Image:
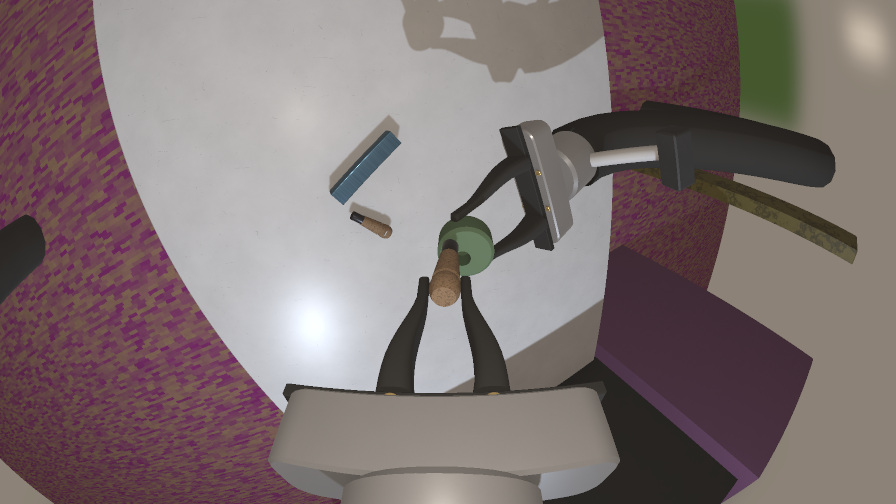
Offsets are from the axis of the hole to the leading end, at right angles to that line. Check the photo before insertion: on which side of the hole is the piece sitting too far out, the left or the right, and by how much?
The left, 8.1 mm

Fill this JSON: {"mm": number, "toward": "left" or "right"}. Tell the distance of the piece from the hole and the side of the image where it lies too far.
{"mm": 8.1, "toward": "left"}

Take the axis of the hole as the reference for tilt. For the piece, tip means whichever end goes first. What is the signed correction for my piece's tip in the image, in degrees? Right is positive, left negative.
-2°

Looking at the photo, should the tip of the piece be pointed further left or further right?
It should be pointed further left.

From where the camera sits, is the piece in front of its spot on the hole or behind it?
in front

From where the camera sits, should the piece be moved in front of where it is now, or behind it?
behind
